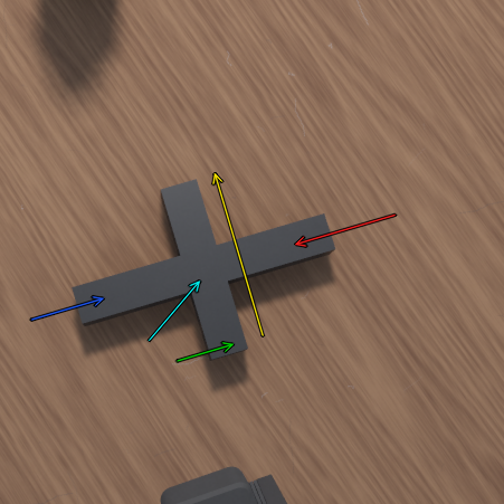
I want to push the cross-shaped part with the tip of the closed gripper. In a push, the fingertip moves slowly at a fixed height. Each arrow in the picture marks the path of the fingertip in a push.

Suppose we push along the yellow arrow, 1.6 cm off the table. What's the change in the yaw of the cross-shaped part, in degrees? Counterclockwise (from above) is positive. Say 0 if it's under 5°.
43
